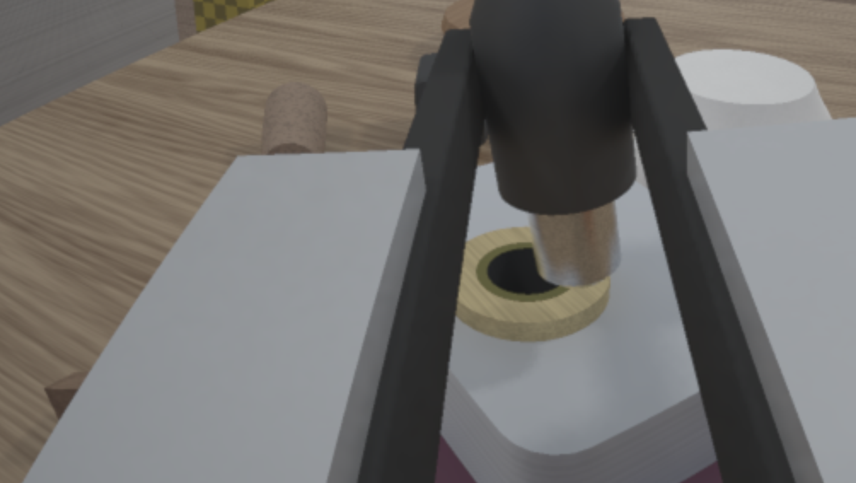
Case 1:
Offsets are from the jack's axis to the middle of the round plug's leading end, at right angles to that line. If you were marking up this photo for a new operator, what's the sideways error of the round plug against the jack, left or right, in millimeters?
Right, 7.2 mm

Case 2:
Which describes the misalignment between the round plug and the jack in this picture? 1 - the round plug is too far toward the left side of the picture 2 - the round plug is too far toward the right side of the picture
2

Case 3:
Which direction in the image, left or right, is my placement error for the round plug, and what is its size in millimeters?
Right, 7.2 mm

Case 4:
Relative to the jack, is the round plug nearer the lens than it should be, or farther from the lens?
Nearer

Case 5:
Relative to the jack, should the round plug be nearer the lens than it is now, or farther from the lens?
Farther

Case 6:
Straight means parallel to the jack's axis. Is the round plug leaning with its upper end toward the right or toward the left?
Its upper end is leaning toward the left.

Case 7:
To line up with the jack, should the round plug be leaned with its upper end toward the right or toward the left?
Its upper end should be leaned toward the right.

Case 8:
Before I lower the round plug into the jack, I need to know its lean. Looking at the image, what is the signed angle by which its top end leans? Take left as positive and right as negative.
8°
